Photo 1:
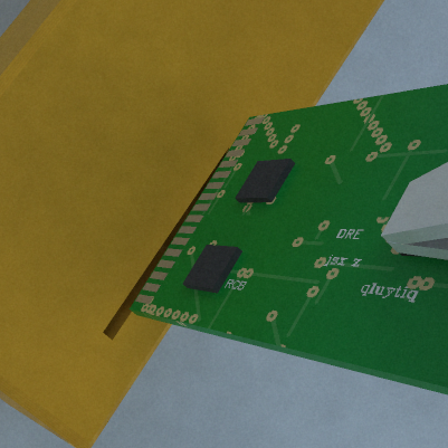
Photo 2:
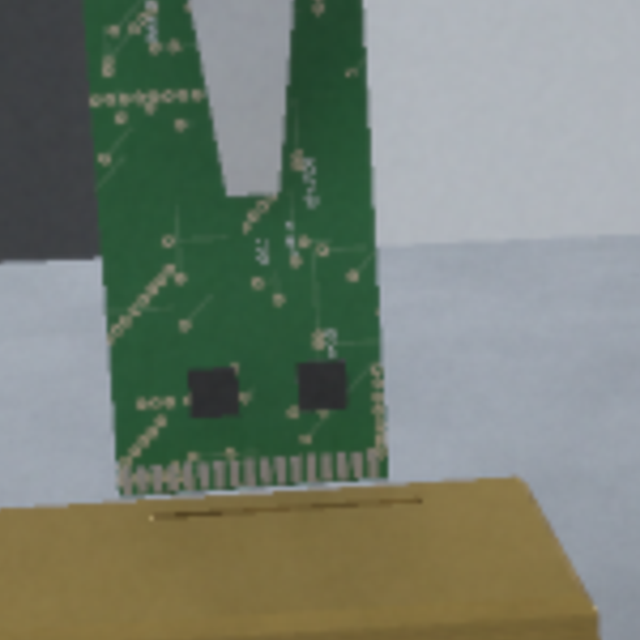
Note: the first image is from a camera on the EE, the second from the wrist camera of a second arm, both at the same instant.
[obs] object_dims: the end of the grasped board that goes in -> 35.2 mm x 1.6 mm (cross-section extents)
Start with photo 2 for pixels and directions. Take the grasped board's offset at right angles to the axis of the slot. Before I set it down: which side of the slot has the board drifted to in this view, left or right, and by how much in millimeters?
Left, 4 millimeters
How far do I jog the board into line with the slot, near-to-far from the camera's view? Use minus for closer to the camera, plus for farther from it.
+1 mm
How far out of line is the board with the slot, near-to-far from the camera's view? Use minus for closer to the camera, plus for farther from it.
-1 mm
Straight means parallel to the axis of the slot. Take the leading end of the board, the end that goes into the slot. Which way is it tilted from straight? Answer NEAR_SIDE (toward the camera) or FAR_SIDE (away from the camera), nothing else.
NEAR_SIDE
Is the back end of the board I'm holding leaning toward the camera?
No.
